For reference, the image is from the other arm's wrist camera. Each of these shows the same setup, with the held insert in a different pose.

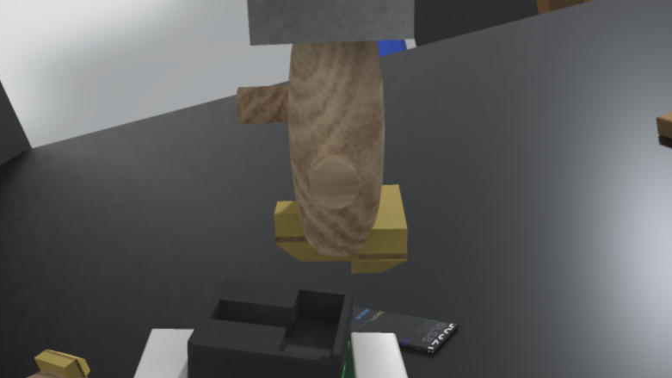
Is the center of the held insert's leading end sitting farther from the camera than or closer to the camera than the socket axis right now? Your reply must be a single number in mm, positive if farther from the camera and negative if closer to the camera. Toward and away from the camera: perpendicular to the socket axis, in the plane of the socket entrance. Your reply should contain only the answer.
1
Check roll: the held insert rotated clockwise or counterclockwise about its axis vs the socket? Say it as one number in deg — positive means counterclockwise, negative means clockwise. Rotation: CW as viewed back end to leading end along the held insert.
5

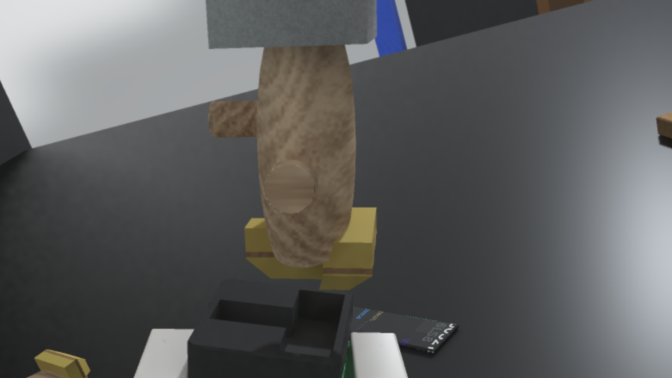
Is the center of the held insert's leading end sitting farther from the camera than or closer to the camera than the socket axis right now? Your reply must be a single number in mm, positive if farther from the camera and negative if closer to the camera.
-2
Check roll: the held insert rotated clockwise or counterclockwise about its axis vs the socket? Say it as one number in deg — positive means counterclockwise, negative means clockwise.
1

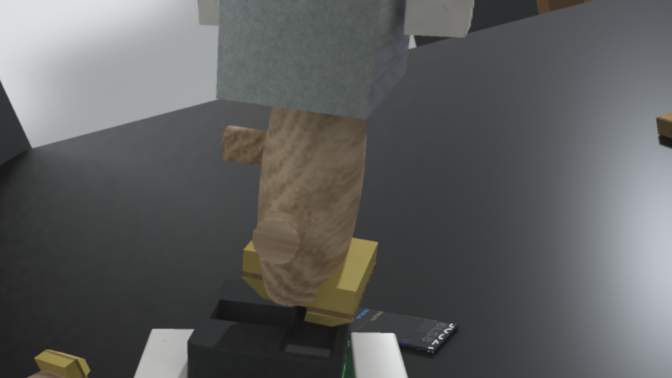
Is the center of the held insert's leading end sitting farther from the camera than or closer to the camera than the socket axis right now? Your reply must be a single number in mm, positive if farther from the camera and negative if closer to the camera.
1
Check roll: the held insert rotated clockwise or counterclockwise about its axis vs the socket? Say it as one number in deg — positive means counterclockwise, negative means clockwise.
-6

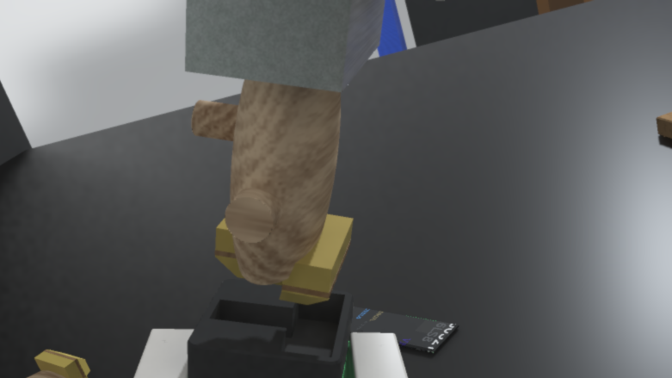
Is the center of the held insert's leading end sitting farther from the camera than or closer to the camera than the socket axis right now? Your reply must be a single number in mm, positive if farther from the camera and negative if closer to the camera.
0
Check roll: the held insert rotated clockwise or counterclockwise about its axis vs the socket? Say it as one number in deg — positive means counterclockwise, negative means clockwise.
-4

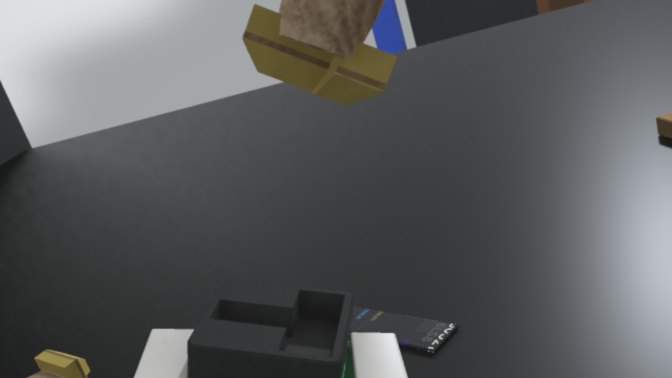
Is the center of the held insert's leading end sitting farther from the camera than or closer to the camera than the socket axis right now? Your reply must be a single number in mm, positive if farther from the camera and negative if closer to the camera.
1
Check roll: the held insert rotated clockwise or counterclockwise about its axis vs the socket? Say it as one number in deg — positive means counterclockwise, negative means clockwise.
13
